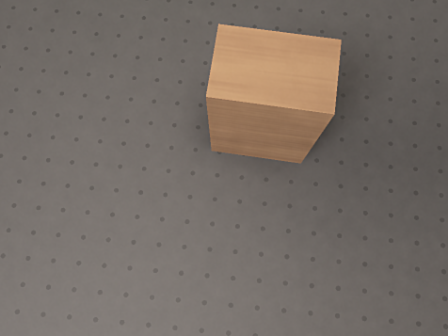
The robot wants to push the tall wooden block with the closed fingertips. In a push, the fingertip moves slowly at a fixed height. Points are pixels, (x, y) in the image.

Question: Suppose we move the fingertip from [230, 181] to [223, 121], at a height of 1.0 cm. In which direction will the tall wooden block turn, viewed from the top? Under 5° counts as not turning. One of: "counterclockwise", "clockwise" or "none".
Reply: clockwise

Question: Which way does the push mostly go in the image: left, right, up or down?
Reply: up
